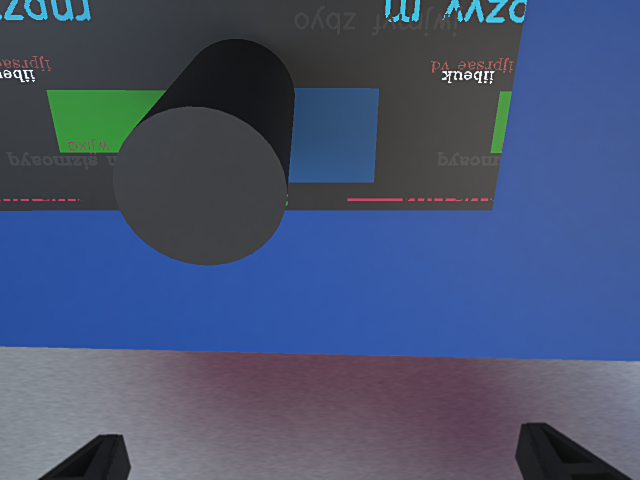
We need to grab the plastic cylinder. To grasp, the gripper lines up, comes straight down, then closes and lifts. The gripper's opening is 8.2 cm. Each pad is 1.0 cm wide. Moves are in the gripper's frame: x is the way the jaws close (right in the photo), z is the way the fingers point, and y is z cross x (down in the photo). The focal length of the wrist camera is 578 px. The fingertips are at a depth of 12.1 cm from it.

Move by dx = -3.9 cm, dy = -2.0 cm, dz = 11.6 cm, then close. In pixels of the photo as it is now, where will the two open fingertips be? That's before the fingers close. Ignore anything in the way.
(97, 163) and (320, 158)

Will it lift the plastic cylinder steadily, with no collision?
Yes
